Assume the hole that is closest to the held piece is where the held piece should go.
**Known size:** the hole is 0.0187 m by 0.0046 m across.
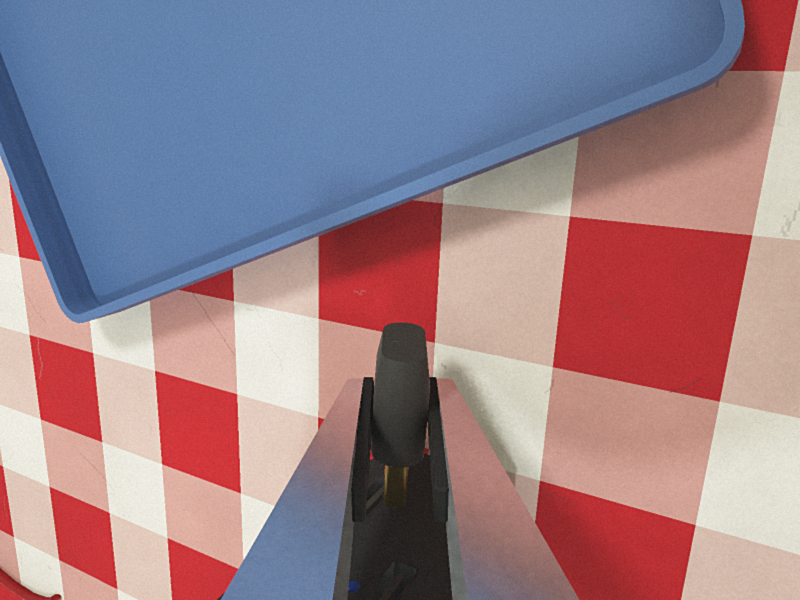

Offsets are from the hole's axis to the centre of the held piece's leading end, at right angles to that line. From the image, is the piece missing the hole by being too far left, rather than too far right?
No

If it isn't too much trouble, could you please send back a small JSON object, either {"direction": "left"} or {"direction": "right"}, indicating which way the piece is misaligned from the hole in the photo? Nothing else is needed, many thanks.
{"direction": "right"}

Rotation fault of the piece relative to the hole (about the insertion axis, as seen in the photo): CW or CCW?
CCW

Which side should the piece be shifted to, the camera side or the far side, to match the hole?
The far side, 1.4 mm.

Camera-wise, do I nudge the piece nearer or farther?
farther

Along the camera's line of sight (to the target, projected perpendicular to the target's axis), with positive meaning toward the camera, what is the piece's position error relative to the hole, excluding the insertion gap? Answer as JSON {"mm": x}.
{"mm": 1.4}

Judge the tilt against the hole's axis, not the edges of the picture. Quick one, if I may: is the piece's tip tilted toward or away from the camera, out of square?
Away
